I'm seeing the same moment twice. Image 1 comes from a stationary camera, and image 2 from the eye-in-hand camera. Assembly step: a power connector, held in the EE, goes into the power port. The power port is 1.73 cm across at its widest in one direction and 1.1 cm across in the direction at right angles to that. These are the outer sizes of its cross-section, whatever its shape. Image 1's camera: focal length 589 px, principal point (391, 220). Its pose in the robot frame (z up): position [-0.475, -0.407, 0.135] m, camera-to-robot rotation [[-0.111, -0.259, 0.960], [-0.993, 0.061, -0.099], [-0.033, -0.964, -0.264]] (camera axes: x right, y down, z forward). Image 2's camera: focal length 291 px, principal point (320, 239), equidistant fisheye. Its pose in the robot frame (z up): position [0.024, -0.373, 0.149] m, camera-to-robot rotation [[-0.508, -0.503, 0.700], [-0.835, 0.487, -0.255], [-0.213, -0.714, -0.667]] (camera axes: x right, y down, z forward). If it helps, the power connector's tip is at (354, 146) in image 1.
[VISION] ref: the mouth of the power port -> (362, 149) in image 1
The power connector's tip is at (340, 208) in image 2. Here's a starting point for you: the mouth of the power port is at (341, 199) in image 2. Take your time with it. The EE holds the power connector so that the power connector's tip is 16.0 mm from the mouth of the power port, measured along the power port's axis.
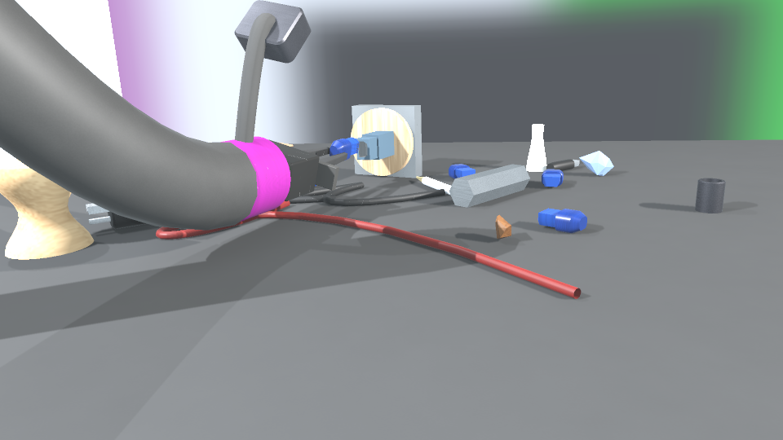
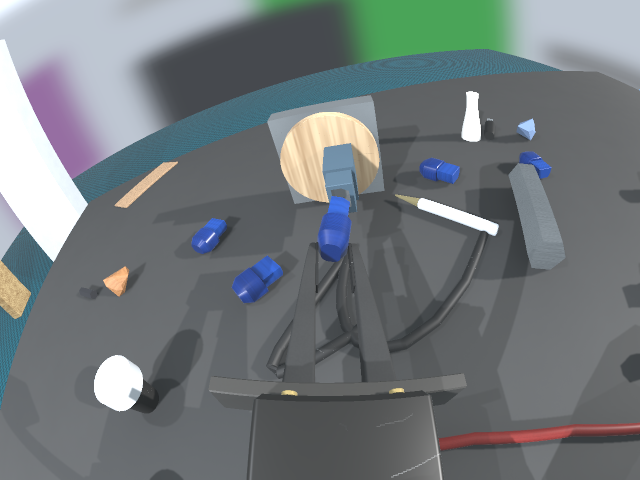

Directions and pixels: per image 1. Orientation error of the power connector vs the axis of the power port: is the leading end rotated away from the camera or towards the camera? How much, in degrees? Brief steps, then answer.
If it were straight, the power connector would be seen about 32° from end-on
It's seen about 42° from end-on
Its rear end leans 42 - 32 = 10° away from the camera, so its leading end points towards the camera
So: 10° towards
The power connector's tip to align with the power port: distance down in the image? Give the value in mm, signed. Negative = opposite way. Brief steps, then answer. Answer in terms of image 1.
Leading end at (354, 146), power port at (362, 149)
Gap along the axis ≈ 16.0 mm
Pushed straight in, it lands at (362, 143)
Its miss has a component of 5.4 px up in the image
Scale that way ≈ 0.94 px/mm
Offset = 5.4 / 0.94 = 5.7 mm
So: 5.7
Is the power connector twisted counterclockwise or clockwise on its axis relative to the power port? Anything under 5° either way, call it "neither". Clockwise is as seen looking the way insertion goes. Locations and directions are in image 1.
clockwise
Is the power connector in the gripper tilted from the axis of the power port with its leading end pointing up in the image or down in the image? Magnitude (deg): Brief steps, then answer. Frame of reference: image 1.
Leading end at (354, 146)
30 mm back along its center line: (336, 151)
If it were straight, that would be at (339, 150)
The difference has a component of 0.4 px down in the image
At about 1.0 px/mm, that's 0.4 / 1.0 = 0.4 mm
Its rear end leans asin(0.4 / 30) = 1° that way, so its leading end points up in the image
So: 1° up
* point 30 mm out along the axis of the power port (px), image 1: (348, 153)
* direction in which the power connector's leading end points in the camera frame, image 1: [0.59, -0.29, 0.75]
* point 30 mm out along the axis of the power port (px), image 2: (342, 231)
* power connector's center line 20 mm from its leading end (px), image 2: (334, 233)
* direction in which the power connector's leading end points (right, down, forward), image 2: [0.18, -0.74, 0.65]
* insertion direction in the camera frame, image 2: [0.04, -0.69, 0.72]
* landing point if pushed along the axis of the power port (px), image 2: (339, 192)
